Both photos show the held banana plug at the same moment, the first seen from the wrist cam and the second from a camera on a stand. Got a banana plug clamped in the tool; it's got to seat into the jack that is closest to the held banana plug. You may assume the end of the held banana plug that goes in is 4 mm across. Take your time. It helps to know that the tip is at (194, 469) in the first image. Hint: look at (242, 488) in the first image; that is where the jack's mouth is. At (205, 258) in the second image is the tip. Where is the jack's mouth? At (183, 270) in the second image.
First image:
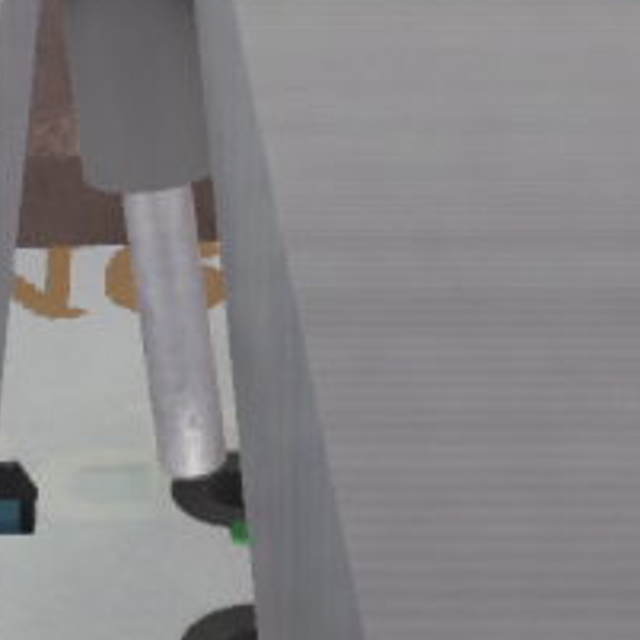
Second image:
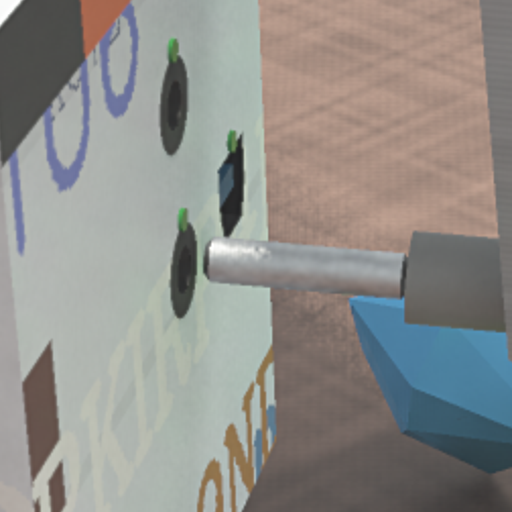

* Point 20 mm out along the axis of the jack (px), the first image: (232, 157)
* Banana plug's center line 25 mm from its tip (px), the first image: (137, 48)
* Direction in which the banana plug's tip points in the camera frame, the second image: [-0.98, -0.10, 0.14]
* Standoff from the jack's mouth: 1.2 mm
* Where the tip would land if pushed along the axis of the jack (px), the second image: (192, 257)
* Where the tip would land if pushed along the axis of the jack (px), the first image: (195, 489)
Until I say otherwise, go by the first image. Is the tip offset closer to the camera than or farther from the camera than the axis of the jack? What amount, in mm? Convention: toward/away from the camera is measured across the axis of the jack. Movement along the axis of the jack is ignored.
Farther, 0.1 mm
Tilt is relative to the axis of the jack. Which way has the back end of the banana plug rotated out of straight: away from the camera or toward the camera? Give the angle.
Away from the camera, 3°
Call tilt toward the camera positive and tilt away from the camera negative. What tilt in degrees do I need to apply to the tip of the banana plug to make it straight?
-3°
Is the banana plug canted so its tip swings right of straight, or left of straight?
Right
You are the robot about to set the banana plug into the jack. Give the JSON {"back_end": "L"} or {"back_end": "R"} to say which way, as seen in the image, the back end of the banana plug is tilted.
{"back_end": "L"}
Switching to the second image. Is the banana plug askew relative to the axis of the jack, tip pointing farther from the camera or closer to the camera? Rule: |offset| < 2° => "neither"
Closer
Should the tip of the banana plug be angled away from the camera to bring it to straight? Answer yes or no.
yes
